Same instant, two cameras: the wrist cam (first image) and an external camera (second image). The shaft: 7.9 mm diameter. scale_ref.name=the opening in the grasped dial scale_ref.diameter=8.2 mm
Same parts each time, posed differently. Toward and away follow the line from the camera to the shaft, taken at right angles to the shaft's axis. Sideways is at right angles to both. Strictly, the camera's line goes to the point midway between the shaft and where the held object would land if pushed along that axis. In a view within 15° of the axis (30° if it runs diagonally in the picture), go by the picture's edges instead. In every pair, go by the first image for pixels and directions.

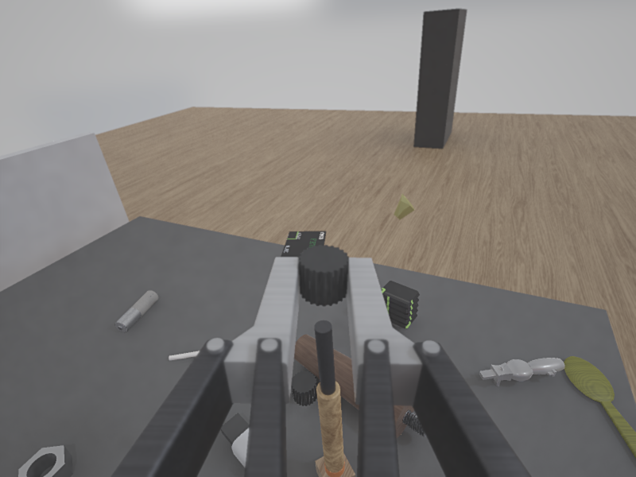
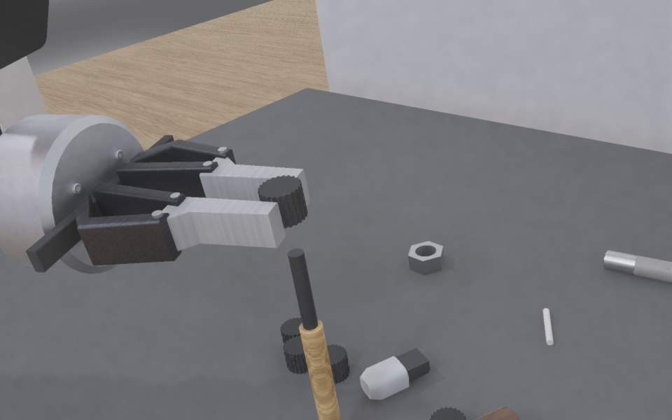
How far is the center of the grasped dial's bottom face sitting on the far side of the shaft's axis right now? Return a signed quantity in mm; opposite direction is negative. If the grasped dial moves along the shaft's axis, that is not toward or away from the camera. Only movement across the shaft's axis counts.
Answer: -0.1
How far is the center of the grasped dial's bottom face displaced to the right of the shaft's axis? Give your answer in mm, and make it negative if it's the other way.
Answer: 1.4
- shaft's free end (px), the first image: (323, 326)
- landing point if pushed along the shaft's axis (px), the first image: (326, 326)

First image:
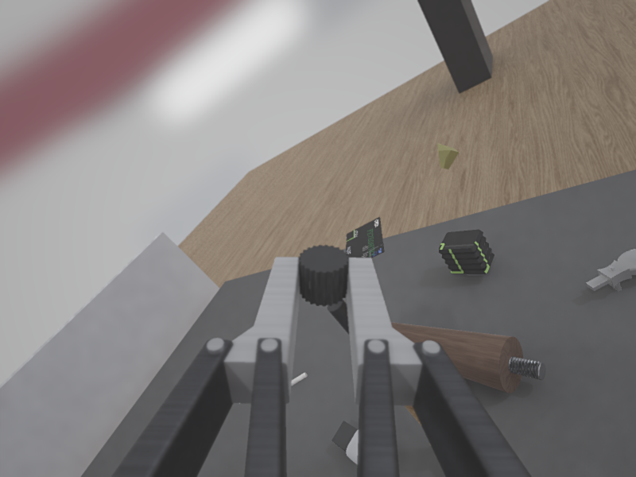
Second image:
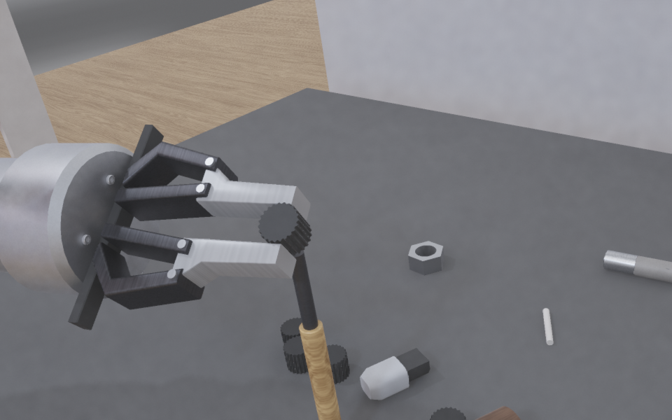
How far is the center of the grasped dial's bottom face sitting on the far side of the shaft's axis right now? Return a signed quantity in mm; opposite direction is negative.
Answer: -0.1
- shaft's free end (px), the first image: (334, 304)
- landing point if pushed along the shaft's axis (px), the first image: (335, 304)

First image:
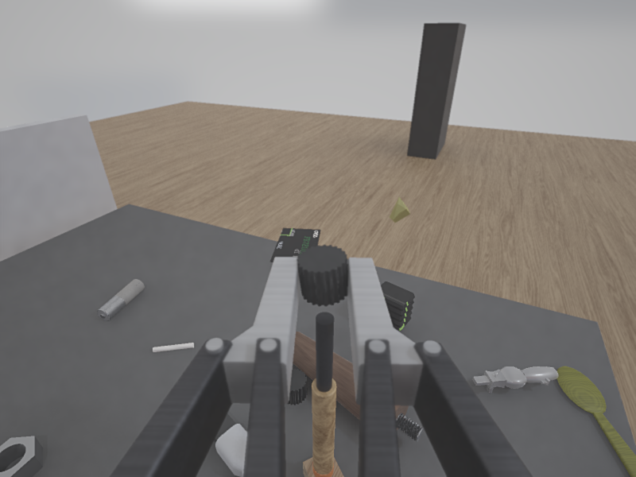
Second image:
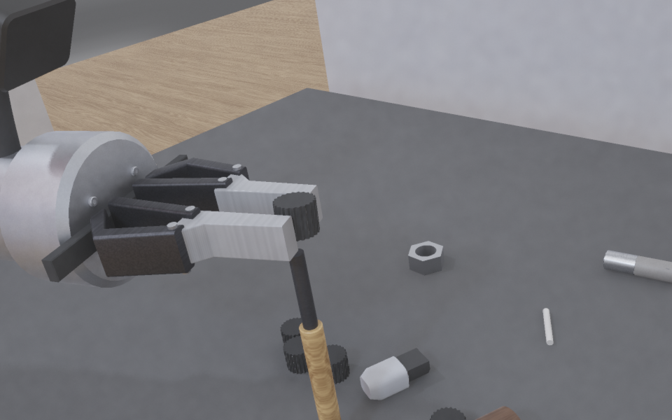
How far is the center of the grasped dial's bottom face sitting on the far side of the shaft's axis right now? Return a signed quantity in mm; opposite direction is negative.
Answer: 3.9
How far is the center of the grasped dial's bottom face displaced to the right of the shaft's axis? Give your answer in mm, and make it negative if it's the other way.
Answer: 0.1
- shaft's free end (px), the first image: (324, 318)
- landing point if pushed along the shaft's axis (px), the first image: (325, 311)

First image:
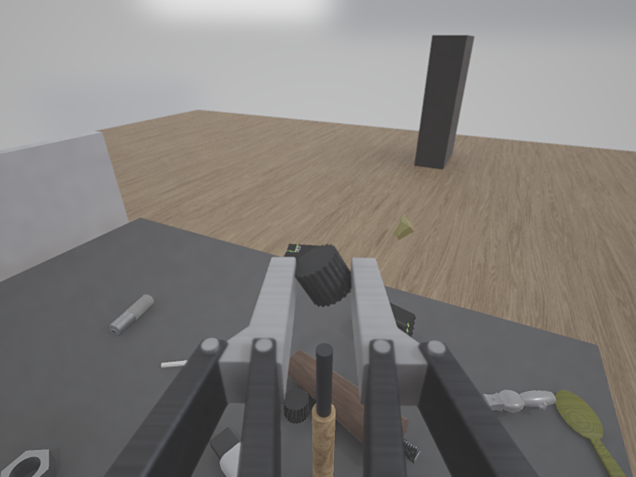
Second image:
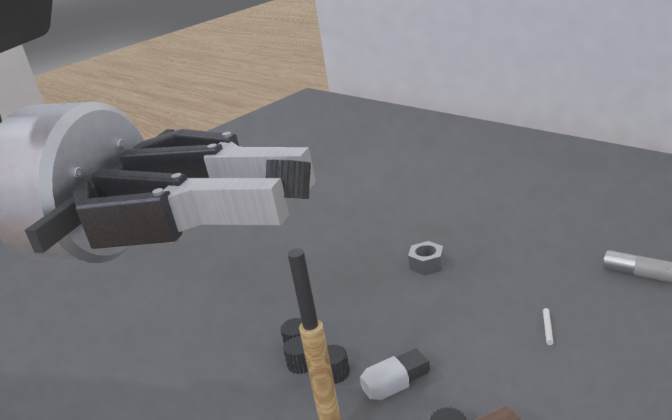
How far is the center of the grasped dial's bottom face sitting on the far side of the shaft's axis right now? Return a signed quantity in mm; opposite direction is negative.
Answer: 3.1
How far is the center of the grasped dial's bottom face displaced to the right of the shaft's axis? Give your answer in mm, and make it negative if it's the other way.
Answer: 3.4
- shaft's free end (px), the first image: (324, 349)
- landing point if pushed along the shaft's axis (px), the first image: (332, 344)

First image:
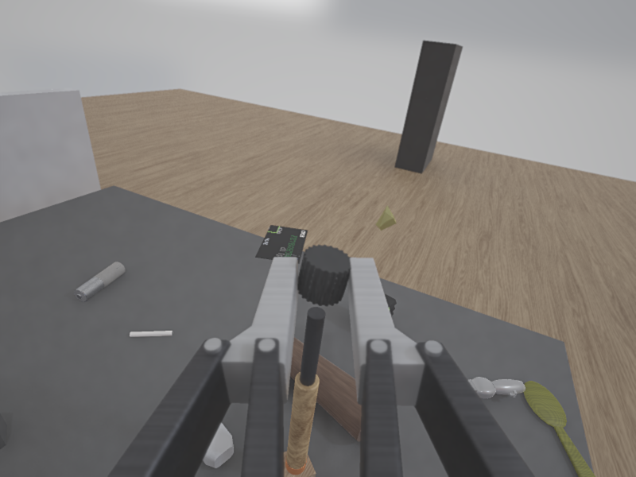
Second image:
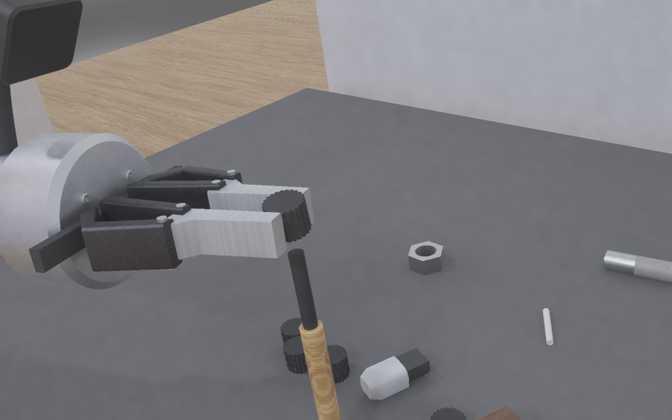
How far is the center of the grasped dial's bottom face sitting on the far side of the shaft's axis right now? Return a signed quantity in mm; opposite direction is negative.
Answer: -0.1
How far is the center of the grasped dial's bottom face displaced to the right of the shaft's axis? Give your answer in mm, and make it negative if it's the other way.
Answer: 0.0
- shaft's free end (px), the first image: (316, 312)
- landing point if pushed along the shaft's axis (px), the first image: (316, 313)

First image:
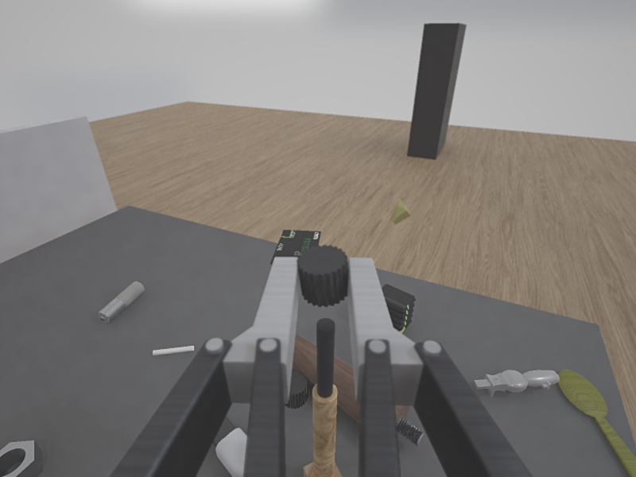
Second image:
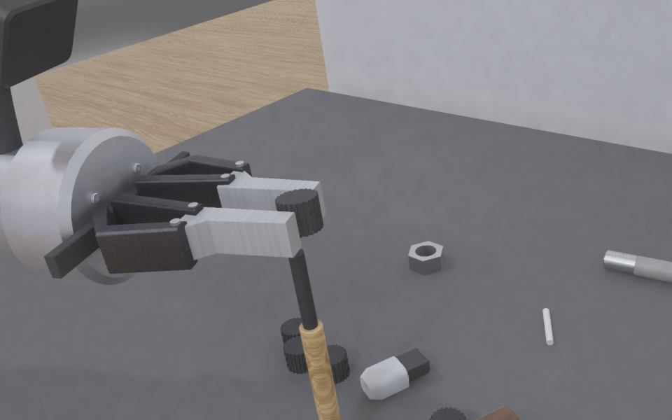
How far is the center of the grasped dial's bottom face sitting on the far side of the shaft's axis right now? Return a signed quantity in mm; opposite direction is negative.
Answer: 6.0
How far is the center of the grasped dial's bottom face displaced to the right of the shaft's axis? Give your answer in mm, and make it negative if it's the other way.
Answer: -0.3
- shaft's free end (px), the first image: (325, 324)
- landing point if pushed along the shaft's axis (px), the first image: (325, 314)
